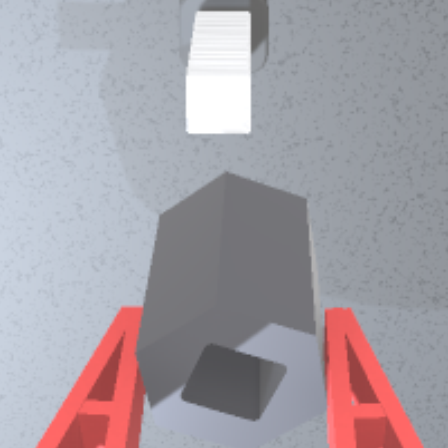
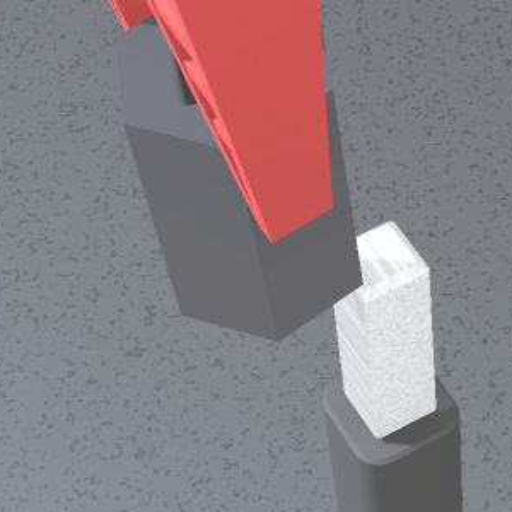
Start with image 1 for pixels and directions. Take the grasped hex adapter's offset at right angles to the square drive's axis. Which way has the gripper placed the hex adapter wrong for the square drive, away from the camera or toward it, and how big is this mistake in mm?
Away from the camera, 15 mm.
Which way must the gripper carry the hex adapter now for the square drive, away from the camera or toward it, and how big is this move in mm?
Toward the camera, 15 mm.
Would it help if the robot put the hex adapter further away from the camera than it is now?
No
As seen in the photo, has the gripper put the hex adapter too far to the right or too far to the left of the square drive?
It has put it too far to the right.
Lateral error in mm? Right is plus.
4 mm
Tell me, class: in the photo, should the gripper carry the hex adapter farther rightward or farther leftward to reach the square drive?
It should carry it farther leftward.
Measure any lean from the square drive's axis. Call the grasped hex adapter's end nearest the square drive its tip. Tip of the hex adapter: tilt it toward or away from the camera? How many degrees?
Away, 2°
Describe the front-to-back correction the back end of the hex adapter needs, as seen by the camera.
Leaning toward the camera
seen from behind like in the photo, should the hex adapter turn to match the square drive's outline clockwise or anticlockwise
anticlockwise
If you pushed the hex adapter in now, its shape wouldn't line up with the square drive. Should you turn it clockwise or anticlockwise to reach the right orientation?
Turn it anticlockwise.
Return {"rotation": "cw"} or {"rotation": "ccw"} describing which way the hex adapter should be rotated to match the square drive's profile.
{"rotation": "ccw"}
